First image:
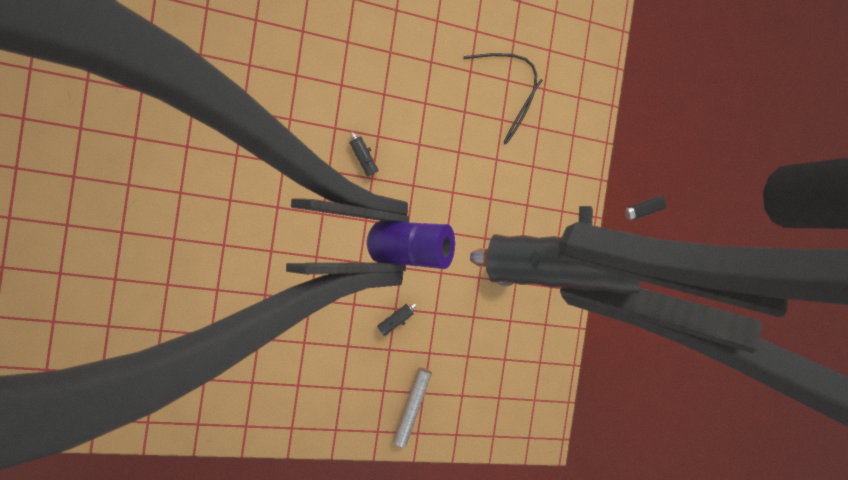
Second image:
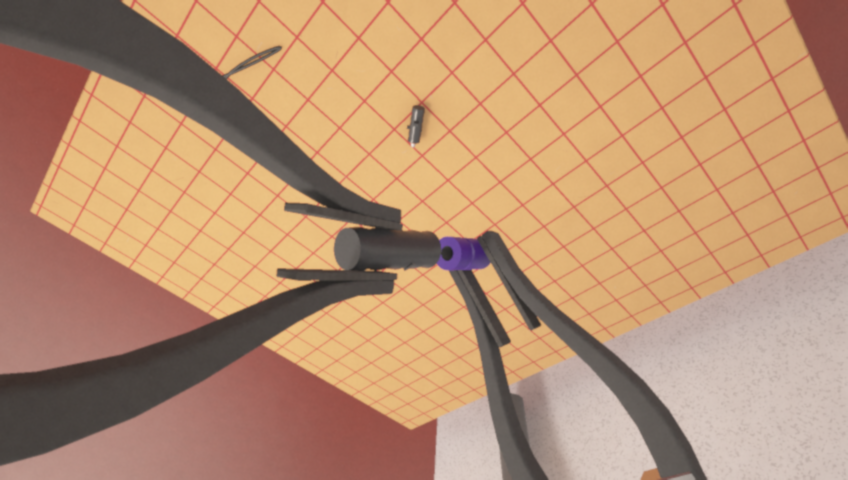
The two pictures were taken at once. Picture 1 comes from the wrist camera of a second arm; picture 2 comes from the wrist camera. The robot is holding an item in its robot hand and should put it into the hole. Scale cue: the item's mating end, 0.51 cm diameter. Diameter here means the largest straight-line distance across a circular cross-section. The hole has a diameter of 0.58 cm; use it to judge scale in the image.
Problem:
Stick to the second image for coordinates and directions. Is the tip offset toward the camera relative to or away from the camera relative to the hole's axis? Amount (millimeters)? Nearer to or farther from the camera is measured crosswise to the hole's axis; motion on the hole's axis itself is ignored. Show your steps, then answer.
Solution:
The second image: tip at (438, 249), hole at (447, 253)
The first image: tip at (471, 256), hole at (446, 246)
Let g be the gap along the axis, d the offset away from the second image's camera, and s the offset downward in the second image
s ≈ -1.3 mm
In the second image it looks 3.2 mm out along the axis: 0.6 g + 0.8 d + 0.01 s = 3.2
In the first image it looks 7.1 mm out along the axis: 0.92 g + 0.22 d - 0.33 s = 7.1
Solving: g = 7.7 mm, d = -1.7 mm
Answer: toward, 1.7 mm

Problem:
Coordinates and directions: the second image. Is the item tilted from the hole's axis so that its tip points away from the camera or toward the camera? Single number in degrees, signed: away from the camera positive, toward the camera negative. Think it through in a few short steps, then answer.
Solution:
Tip at (438, 249)
30 mm back along its center line: (376, 249)
If it were straight, that would be at (377, 247)
The difference has a component of 1.3 px away from the camera
At about 2.28 px/mm, that's 1.3 / 2.28 = 0.6 mm
Its back end leans asin(0.6 / 30) = 1° that way, so its tip points toward the camera
Answer: -1

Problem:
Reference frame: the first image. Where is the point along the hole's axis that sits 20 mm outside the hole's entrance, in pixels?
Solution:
(516, 252)

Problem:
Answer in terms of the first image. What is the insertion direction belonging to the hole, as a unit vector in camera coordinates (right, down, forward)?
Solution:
[-0.89, -0.06, 0.45]

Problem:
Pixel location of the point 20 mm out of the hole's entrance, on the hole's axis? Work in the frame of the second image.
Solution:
(411, 252)

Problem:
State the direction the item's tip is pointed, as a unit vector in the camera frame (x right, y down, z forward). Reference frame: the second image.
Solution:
[0.66, 0.02, 0.75]

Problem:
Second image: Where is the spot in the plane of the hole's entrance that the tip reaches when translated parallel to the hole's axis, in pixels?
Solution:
(451, 250)

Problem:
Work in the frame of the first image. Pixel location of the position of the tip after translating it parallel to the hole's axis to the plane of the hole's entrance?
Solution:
(445, 254)
